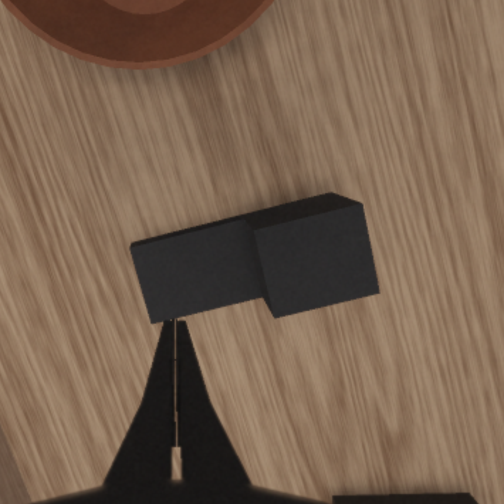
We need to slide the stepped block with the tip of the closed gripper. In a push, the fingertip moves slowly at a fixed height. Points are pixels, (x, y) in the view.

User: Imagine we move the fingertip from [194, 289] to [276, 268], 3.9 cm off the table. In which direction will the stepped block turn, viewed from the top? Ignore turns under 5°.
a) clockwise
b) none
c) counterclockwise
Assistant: b
